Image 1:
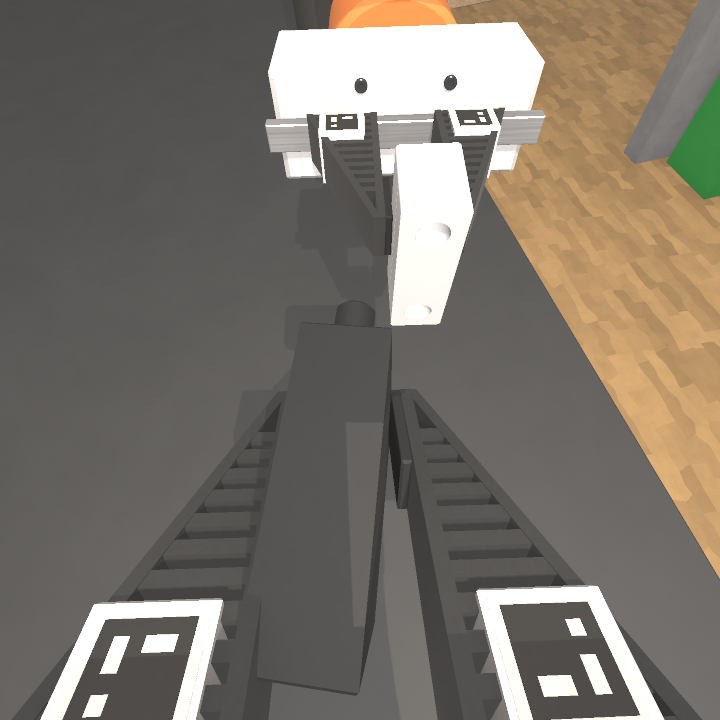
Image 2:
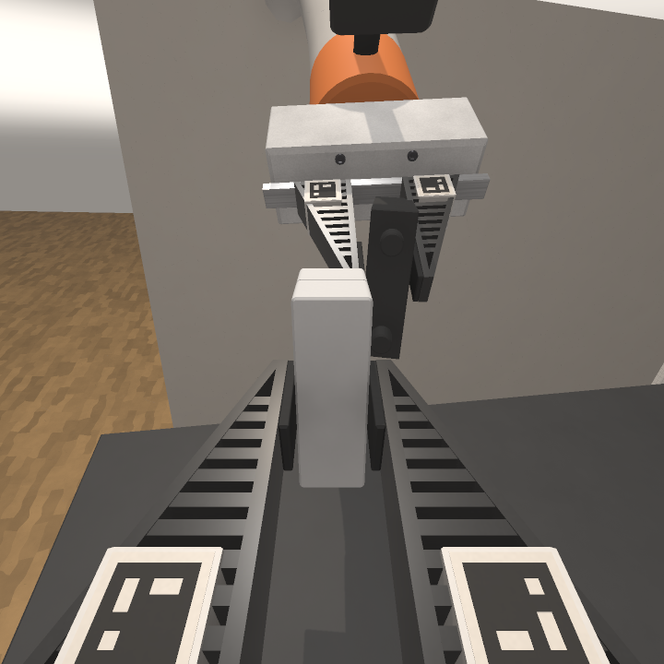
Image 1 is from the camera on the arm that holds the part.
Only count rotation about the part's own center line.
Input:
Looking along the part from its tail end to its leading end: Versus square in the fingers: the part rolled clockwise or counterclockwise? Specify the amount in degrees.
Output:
counterclockwise, 5.1°

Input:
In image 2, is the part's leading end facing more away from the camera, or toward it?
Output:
toward
